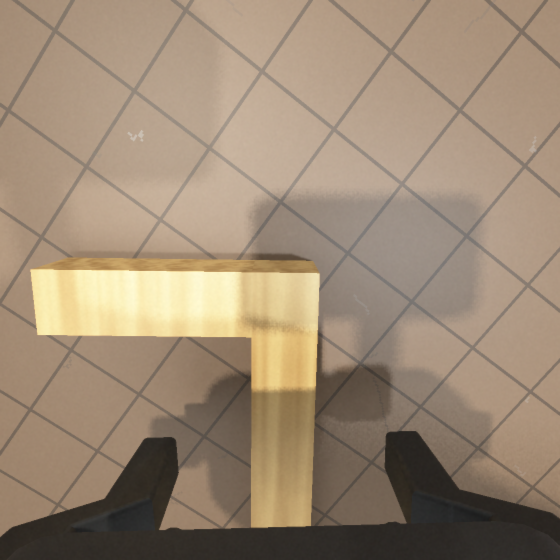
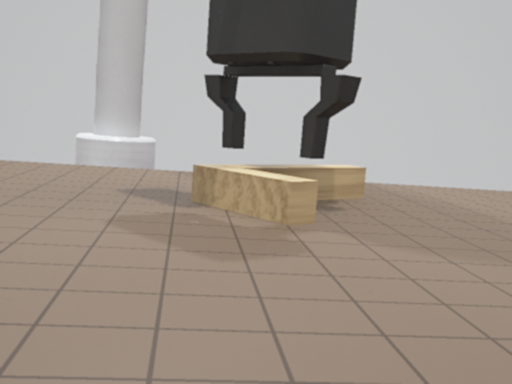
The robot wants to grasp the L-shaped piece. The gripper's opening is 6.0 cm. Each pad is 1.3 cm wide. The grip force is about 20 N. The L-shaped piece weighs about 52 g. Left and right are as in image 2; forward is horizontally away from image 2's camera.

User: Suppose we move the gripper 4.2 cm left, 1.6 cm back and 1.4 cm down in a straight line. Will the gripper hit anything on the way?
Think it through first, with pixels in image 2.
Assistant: Path of the gripper's tip: (269, 152) to (200, 171)
Height above the table: 3.0 cm to 1.7 cm
After 3.2 cm, a finger hits the L-shaped piece at (249, 170).
Answer: Yes
